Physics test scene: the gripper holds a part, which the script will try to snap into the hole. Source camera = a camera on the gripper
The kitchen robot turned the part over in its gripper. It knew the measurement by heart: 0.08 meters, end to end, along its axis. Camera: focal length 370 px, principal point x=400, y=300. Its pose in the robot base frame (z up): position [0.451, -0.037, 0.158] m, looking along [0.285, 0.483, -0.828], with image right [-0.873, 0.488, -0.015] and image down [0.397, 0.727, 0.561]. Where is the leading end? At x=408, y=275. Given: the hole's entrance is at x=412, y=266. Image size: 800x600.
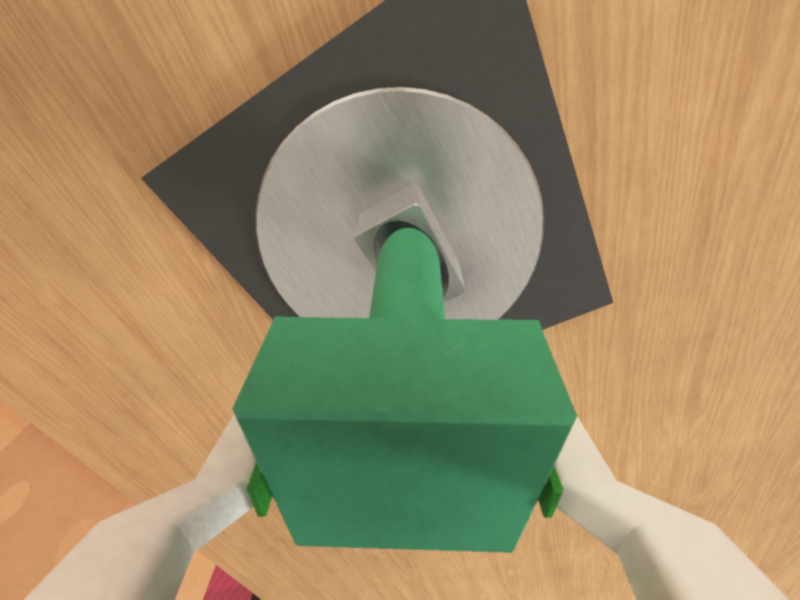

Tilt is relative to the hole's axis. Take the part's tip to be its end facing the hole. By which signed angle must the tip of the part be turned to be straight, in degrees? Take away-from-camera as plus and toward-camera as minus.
+3°

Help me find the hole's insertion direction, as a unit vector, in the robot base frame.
[0.00, 0.00, -1.00]

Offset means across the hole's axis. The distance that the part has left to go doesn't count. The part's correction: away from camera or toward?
Toward the camera.

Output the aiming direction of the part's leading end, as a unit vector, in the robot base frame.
[-0.04, -0.04, -1.00]

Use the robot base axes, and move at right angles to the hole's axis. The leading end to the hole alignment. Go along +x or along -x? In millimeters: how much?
-x, 2.0 mm

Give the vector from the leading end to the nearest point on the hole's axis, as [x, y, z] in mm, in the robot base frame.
[-2.0, -0.6, 0.0]

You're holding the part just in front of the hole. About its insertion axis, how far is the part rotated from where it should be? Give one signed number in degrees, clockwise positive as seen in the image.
+29°

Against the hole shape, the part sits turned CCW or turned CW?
CW

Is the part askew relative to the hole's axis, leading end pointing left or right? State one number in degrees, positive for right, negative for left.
1

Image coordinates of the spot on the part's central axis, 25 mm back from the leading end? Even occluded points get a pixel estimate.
x=407, y=319

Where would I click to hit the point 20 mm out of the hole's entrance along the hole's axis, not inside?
x=412, y=295

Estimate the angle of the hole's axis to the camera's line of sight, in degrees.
29 degrees

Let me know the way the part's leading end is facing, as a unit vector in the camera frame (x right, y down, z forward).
[0.03, -0.61, 0.79]

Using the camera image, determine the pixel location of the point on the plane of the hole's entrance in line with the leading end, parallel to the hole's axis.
x=408, y=269
